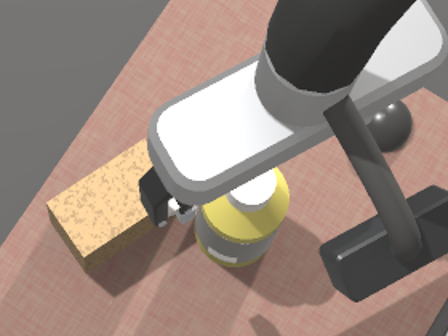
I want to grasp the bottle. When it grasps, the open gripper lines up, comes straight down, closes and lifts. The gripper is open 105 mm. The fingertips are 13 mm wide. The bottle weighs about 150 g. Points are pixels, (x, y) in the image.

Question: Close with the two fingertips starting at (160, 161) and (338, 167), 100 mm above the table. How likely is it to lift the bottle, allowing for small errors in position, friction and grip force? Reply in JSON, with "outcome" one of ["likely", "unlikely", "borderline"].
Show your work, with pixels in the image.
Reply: Way in: clear.
The fingers overlap it by 24 mm from their tips.
They meet a corner or a slope.
That's too steep for friction to hold.
Answer: {"outcome": "unlikely"}
